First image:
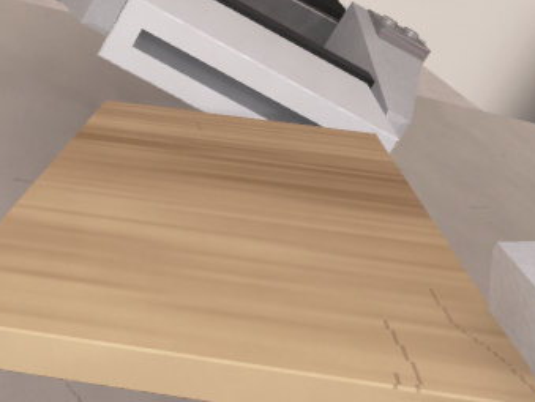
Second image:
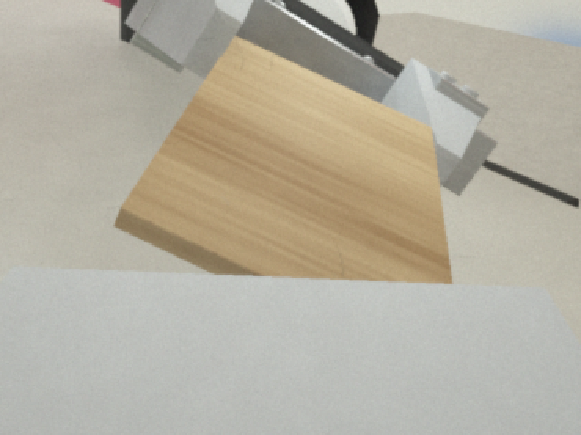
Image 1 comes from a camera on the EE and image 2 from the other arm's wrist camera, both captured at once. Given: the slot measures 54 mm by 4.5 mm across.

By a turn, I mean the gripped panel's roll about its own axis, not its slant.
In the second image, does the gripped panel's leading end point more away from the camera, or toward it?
Toward
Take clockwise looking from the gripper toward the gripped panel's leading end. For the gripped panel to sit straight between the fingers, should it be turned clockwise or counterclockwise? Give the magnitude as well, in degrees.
8° counterclockwise
